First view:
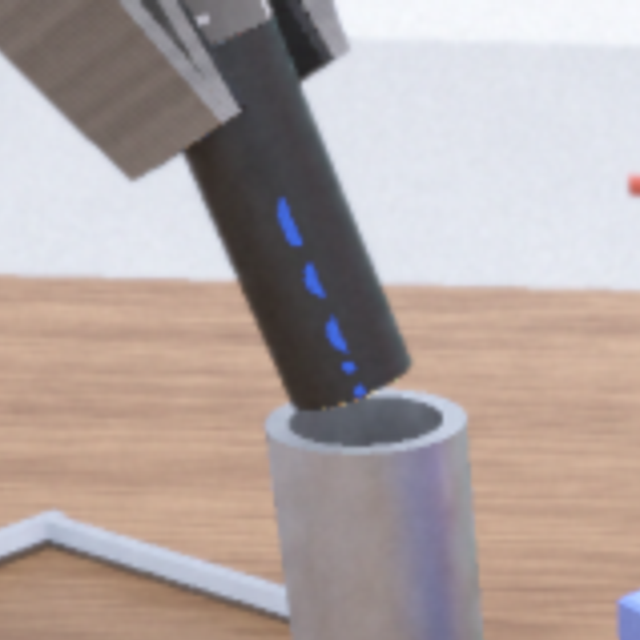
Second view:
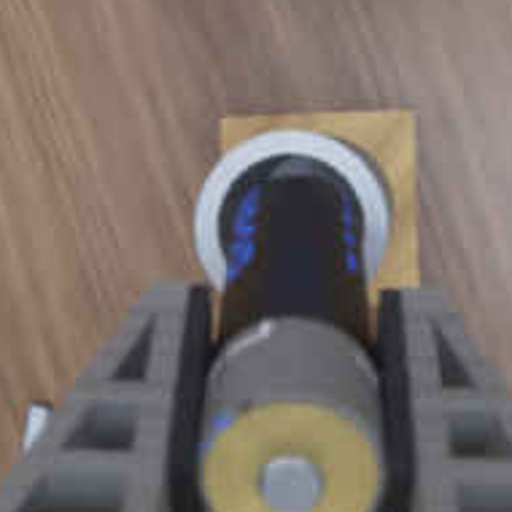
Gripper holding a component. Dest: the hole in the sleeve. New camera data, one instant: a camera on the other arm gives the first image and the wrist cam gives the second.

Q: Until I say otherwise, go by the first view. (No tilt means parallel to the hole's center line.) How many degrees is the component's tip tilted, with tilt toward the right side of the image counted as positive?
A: 17.1°

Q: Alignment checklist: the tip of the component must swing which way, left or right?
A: left

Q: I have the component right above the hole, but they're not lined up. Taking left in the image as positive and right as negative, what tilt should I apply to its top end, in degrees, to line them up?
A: -17.1°

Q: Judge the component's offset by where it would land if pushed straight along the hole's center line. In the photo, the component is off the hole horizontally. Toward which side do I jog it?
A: The right side

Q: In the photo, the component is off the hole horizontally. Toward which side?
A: The left side

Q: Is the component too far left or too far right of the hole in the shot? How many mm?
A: Left, 1 mm

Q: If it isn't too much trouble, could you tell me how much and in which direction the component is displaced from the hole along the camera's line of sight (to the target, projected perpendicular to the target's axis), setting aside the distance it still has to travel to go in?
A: 1 mm toward the camera

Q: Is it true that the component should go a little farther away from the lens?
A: Yes

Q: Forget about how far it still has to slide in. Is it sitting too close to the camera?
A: Yes

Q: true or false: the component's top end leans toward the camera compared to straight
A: false
